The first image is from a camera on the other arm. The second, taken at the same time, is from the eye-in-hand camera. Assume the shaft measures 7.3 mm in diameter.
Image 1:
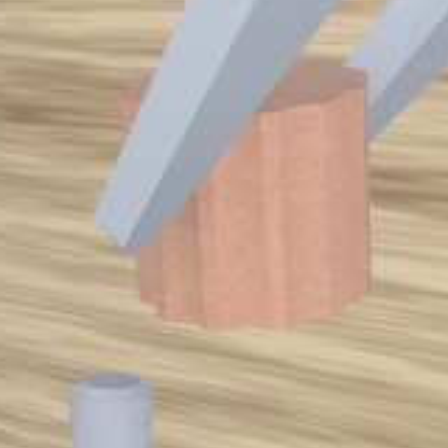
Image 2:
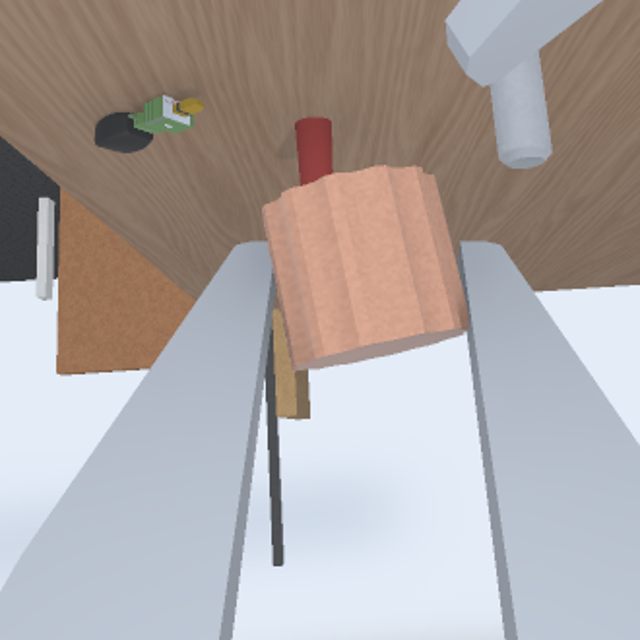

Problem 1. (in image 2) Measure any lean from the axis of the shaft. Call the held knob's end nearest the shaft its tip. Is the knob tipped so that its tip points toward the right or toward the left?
Its tip points toward the left.
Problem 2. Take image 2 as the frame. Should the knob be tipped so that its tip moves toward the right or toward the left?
Its tip should move toward the right.
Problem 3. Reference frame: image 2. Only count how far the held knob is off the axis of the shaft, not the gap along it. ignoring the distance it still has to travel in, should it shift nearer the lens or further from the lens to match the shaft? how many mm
further from the lens, 4 mm
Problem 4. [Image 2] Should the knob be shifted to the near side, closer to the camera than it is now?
No
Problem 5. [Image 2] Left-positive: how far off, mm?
24 mm
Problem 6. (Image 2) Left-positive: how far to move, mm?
-24 mm
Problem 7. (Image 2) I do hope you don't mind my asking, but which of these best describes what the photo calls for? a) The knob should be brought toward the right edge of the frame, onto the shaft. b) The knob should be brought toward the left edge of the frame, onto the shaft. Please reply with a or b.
a
